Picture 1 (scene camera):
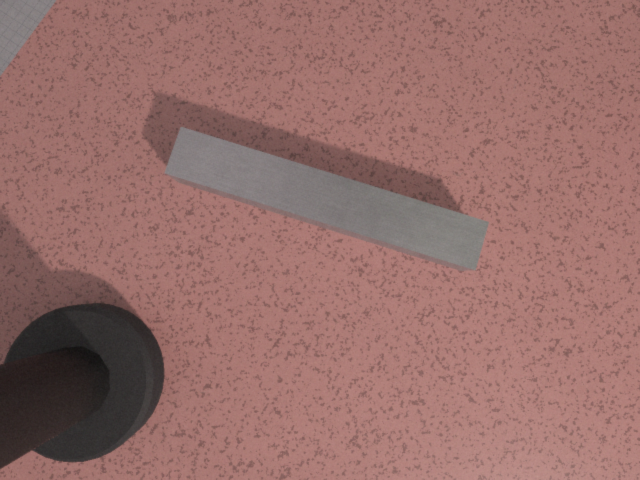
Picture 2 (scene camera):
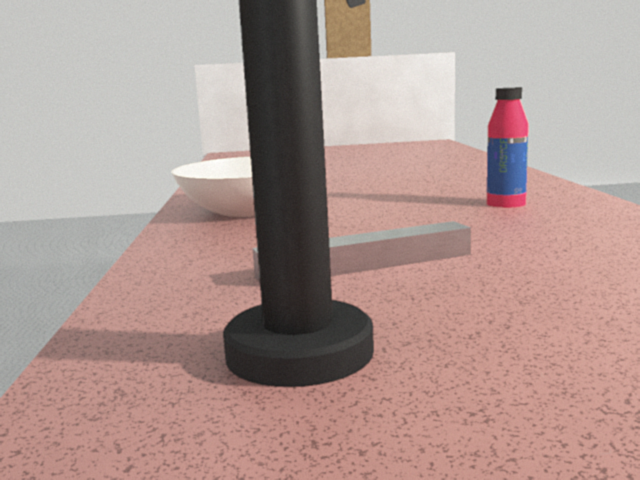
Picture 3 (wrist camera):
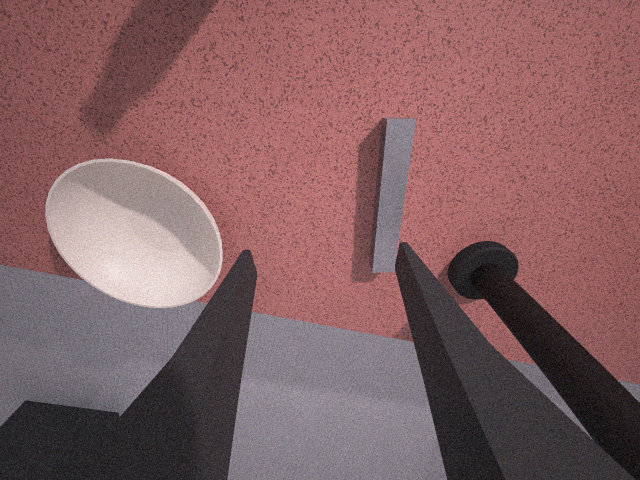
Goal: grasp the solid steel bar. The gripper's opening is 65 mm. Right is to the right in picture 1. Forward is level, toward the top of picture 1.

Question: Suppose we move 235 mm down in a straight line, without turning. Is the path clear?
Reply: No.
